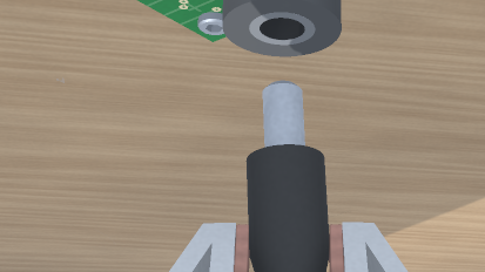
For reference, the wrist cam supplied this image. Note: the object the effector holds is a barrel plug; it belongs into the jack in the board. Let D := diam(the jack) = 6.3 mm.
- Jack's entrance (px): (282, 28)
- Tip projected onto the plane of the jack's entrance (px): (282, 39)
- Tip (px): (282, 86)
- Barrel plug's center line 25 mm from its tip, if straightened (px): (281, 258)
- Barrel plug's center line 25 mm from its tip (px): (290, 258)
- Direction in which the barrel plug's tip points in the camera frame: [-0.08, -0.94, 0.33]
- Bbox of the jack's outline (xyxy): [259, 17, 305, 39]
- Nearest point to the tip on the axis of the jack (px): (282, 76)
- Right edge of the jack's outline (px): (305, 29)
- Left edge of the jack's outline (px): (259, 28)

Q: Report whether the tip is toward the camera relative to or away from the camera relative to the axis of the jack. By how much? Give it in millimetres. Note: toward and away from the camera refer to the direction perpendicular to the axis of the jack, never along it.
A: Away, 3.1 mm

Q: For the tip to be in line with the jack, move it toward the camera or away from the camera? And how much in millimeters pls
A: Toward, 3.1 mm

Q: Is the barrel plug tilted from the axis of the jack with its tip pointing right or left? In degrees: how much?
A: Left, 3°

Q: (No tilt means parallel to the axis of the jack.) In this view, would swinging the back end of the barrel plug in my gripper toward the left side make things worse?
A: No
